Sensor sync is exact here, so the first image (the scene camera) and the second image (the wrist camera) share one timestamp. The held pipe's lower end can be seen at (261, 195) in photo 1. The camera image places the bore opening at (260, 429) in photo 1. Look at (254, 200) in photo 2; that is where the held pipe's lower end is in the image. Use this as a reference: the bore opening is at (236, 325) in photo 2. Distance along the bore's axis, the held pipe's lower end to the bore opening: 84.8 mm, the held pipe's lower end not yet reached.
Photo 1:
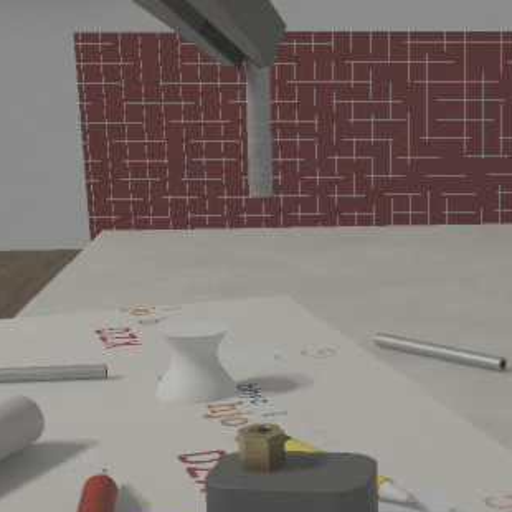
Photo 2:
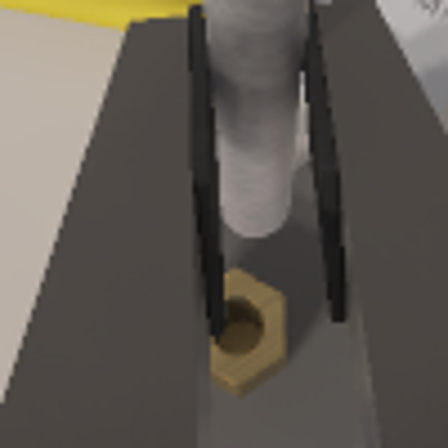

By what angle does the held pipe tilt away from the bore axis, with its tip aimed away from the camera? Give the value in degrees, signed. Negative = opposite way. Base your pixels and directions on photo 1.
1
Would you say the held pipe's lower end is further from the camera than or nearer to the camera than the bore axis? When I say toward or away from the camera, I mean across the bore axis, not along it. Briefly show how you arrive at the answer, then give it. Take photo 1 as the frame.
Tip at (261, 195), bore at (260, 429)
Gap along the axis ≈ 84.8 mm
Pushed straight in, it lands at (271, 432)
Its miss has a component of 3.2 px nearer to the camera
Scale that way ≈ 0.85 px/mm
Offset = 3.2 / 0.85 = 3.8 mm
=> nearer
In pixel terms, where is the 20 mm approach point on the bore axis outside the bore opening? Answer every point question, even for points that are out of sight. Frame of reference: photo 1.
(258, 376)
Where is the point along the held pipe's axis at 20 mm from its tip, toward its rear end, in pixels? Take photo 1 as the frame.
(259, 136)
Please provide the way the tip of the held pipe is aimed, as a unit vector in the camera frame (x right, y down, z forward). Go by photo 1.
[-0.02, 0.95, 0.31]
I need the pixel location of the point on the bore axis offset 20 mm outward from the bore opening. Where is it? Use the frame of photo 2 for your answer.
(231, 303)
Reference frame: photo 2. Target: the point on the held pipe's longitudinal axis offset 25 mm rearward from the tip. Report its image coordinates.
(255, 143)
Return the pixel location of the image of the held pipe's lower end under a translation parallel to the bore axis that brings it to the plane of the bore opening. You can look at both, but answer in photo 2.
(270, 324)
